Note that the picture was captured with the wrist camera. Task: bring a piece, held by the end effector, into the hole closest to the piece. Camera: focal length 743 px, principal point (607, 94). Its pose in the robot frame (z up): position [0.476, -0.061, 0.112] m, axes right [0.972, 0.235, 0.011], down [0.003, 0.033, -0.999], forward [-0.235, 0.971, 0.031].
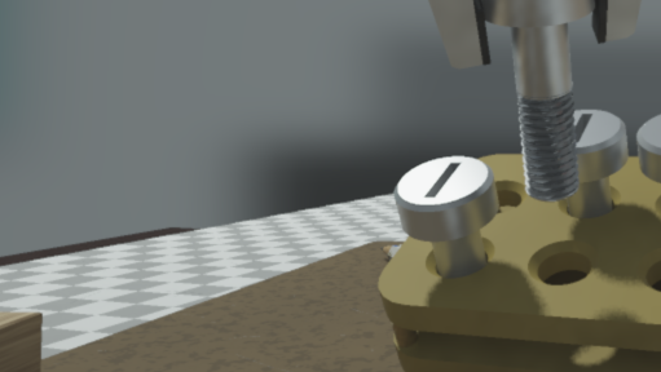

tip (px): (552, 188)
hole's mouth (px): (563, 261)
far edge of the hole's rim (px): (560, 245)
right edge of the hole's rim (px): (590, 257)
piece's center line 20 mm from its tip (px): (546, 107)
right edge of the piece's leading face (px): (578, 185)
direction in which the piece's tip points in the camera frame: [0.04, 0.91, 0.41]
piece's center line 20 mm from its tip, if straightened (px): (540, 108)
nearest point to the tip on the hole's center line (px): (552, 188)
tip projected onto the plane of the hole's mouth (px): (564, 262)
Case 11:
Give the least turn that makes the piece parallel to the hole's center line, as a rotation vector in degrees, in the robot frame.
[2, -3, -1]
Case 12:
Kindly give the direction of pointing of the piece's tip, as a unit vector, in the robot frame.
[-0.05, 0.43, -0.90]
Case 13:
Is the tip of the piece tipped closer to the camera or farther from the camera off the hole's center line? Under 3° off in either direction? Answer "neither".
neither
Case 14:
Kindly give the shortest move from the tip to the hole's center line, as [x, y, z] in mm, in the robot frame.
[-0.3, 0.2, 0.1]
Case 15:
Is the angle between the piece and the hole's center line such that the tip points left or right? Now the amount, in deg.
3.3° left
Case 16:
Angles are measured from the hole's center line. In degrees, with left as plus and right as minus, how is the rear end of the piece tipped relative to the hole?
-3.3°
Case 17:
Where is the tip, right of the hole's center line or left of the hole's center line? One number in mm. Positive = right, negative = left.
0.2
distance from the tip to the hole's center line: 0.4 mm
